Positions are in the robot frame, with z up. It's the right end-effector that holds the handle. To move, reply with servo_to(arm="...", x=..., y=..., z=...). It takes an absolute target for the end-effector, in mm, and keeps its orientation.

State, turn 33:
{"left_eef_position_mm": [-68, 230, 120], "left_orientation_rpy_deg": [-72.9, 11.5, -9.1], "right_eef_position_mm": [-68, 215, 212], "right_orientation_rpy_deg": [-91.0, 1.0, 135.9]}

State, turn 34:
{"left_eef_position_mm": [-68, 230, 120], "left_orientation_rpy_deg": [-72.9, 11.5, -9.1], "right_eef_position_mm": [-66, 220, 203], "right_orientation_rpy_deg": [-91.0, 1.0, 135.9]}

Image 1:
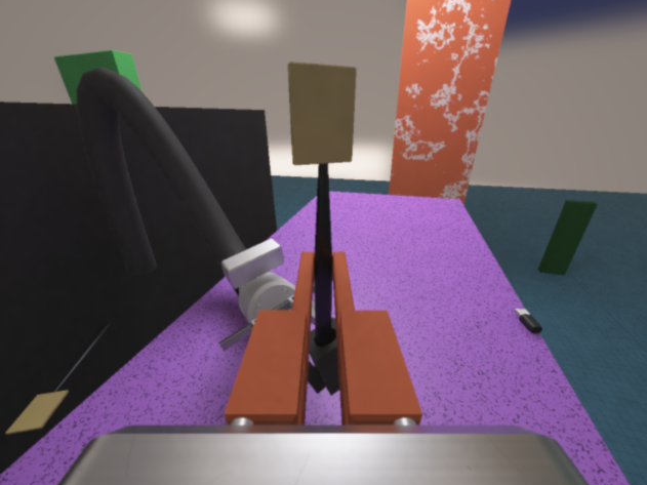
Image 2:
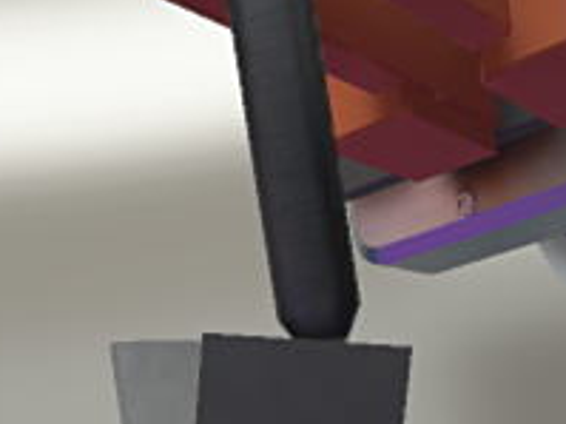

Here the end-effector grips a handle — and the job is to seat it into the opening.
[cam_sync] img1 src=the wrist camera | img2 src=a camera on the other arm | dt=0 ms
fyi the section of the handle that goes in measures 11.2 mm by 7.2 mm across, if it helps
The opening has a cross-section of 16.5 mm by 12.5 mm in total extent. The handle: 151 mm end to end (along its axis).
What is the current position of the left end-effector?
[-68, 230, 120]
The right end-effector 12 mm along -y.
servo_to(arm="right", x=-66, y=208, z=203)
